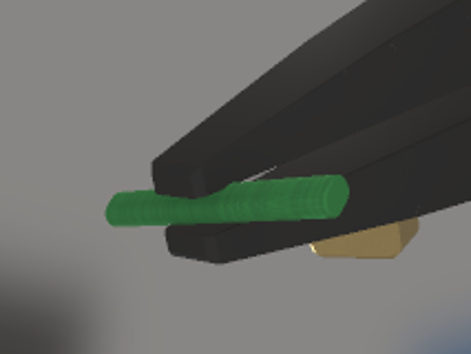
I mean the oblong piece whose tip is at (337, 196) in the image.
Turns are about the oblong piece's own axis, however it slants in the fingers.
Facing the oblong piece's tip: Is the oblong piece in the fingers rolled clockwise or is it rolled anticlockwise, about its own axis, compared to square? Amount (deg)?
Anticlockwise, 28 degrees

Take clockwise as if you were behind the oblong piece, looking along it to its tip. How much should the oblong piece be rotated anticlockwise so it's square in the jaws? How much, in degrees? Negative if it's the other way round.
28
